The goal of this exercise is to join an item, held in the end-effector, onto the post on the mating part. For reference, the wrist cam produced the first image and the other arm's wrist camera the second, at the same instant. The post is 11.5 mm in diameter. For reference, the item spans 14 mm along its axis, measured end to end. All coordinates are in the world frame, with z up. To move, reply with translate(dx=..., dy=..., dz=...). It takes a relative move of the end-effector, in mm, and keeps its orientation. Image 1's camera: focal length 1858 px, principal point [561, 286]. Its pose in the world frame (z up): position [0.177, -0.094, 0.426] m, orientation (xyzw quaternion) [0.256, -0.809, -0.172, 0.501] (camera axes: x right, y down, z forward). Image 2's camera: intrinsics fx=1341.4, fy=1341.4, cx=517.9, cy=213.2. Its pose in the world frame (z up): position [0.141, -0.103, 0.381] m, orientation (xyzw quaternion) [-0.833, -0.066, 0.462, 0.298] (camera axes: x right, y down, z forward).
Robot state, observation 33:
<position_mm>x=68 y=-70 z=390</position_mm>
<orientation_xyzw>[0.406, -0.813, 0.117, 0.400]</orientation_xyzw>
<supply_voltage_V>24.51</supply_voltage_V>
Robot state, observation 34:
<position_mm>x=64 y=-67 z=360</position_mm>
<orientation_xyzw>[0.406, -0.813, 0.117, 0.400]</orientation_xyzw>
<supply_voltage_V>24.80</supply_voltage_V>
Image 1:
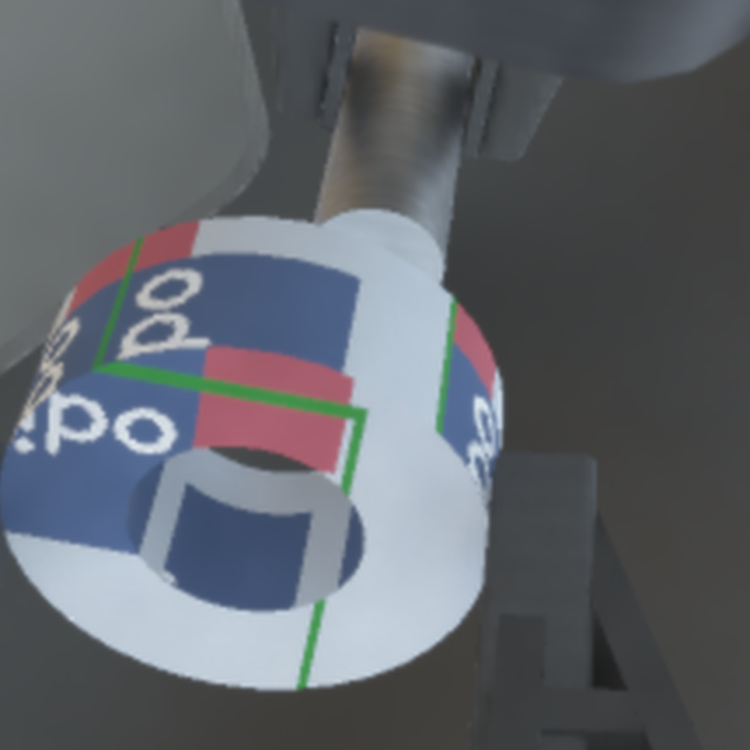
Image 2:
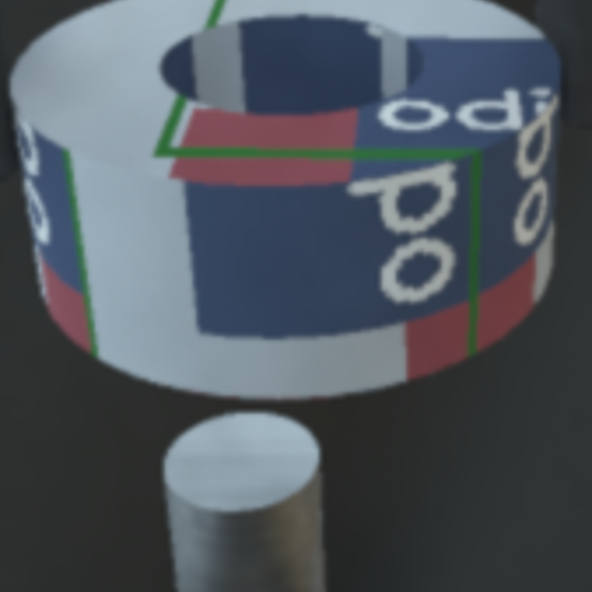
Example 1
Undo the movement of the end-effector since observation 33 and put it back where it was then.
translate(dx=4, dy=-3, dz=30)

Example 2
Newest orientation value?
[0.406, -0.813, 0.117, 0.400]

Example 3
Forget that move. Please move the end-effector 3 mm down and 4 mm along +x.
translate(dx=4, dy=0, dz=-3)
